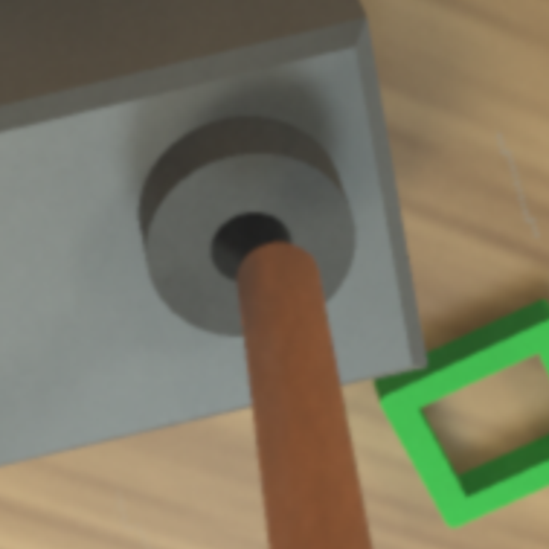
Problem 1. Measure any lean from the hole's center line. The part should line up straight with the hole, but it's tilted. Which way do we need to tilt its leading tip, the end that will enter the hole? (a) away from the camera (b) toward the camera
b
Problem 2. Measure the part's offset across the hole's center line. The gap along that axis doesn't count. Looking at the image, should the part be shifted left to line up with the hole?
Yes
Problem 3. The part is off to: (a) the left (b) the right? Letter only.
b
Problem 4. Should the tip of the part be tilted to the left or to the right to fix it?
The tip should be tilted to the left.
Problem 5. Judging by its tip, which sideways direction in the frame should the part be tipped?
Left
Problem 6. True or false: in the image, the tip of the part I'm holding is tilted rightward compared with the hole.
True
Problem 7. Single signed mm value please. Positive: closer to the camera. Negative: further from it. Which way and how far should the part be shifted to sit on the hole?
-1.8
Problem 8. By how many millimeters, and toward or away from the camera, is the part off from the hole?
1.8 mm toward the camera.
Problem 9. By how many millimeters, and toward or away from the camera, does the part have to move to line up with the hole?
1.8 mm away from the camera.
